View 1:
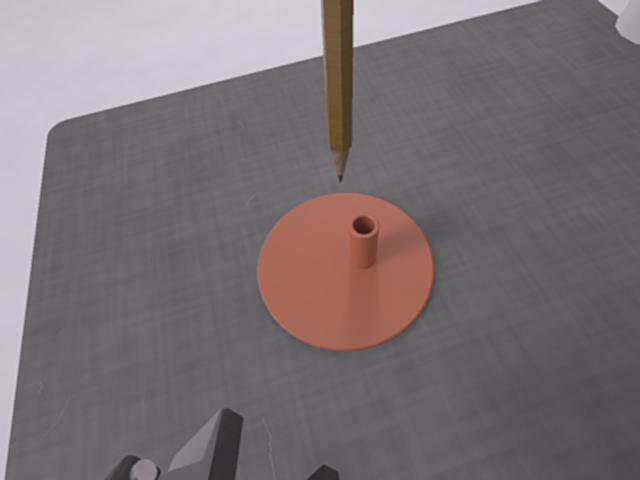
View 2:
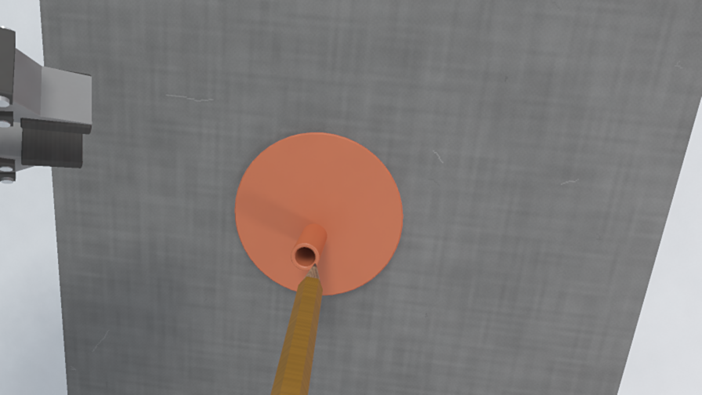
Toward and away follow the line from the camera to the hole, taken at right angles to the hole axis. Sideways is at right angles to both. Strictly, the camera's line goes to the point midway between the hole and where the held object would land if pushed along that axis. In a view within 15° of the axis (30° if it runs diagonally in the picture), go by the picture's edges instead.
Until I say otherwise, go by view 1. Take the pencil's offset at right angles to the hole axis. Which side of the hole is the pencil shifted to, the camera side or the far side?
The far side, 6.0 mm.
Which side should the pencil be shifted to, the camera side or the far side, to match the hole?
The camera side, 6.0 mm.
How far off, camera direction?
6.0 mm too far from the camera.
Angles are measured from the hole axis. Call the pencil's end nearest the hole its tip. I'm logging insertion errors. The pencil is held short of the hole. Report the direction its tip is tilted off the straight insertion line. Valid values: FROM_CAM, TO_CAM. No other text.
TO_CAM
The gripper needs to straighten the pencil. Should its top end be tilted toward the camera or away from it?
toward
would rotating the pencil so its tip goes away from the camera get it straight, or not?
yes
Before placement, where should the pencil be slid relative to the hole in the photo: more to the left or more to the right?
It should be slid more to the right.
